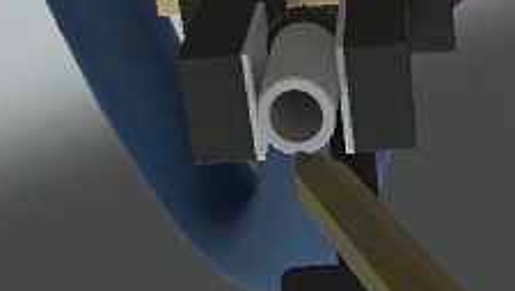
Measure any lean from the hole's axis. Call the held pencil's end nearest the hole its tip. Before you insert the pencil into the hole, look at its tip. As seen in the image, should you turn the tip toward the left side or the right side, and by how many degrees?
The right side, 15.9 degrees
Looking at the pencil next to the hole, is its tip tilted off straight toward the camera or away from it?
Its tip is tilted off away from the camera.
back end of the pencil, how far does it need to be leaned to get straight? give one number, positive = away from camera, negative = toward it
+5.3°
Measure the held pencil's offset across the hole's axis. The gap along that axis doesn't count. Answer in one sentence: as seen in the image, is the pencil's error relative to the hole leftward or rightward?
Its error is rightward.
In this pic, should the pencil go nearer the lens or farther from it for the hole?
Farther
